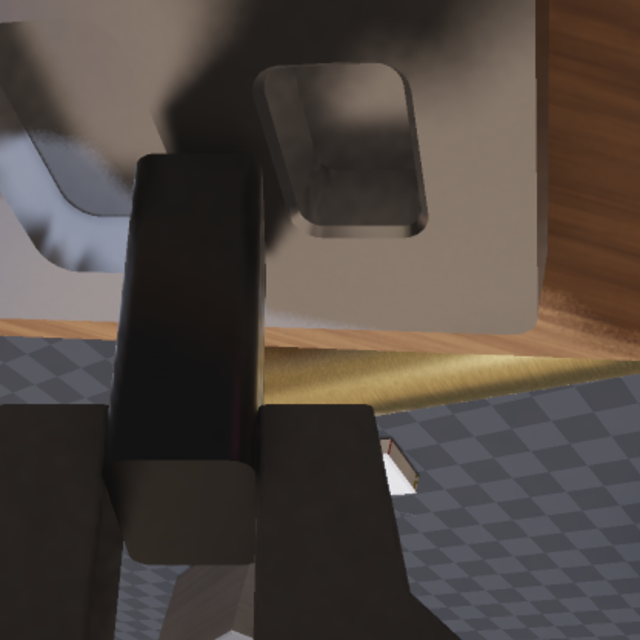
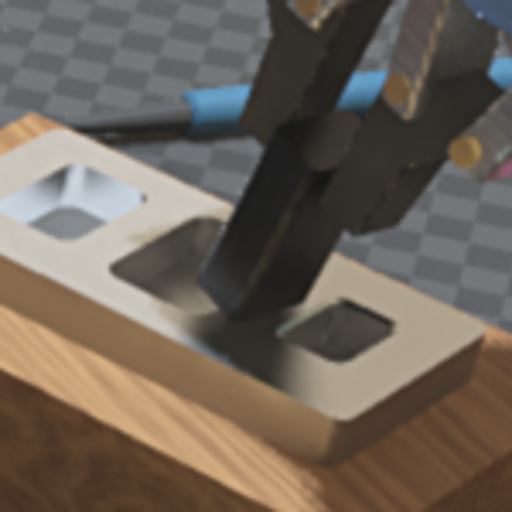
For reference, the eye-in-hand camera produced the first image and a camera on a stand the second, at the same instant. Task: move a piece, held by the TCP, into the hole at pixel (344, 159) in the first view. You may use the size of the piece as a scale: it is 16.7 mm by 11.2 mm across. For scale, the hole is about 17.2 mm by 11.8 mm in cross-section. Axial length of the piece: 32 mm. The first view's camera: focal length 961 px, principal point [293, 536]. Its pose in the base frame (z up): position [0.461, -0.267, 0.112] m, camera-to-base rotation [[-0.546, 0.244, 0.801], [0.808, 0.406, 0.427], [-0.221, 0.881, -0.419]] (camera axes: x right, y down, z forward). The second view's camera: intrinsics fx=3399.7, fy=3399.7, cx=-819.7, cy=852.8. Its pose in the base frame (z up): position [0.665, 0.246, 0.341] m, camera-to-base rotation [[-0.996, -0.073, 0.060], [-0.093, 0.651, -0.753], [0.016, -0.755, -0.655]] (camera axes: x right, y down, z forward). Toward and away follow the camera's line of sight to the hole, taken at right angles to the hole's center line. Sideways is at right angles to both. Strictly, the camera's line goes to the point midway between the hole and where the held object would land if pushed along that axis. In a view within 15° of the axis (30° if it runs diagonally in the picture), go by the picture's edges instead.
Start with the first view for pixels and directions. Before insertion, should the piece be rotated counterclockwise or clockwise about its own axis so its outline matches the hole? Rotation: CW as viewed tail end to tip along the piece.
Counterclockwise

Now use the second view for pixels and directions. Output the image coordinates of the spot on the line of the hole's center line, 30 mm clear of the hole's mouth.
[384, 165]

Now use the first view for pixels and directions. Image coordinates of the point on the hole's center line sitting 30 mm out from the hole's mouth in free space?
[263, 451]

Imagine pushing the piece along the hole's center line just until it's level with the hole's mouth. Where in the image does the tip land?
[212, 205]

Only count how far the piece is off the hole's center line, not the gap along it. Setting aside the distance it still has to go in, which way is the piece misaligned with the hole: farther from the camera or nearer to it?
Farther

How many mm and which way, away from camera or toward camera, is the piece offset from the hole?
11.0 mm away from the camera.

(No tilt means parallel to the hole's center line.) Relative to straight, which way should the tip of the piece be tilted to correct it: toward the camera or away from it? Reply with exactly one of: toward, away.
toward

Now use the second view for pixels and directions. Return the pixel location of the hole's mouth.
[338, 329]

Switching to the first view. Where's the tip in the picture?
[204, 226]

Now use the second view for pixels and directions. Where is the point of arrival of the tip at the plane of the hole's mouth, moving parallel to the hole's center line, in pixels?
[247, 305]

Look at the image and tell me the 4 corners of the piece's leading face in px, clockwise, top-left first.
[191, 279], [267, 258], [309, 302], [234, 324]

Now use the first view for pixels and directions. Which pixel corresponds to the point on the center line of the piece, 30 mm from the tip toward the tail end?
[188, 501]

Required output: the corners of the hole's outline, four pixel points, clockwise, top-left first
[255, 75], [398, 68], [422, 232], [301, 232]

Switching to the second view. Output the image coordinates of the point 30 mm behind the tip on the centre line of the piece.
[328, 147]

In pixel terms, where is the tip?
[250, 290]

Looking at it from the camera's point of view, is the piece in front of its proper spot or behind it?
behind

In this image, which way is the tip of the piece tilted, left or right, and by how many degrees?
Left, 12 degrees

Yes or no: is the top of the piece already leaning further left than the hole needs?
no
